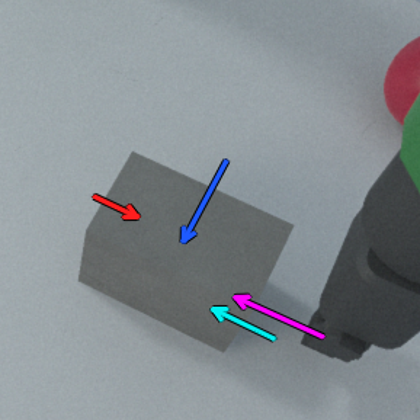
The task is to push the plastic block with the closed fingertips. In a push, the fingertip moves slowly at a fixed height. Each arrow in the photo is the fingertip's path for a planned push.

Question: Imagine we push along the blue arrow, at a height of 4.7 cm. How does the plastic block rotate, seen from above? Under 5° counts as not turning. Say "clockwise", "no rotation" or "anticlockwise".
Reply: no rotation

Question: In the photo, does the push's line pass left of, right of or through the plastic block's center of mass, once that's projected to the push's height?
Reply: Through it

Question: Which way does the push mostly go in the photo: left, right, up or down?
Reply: down
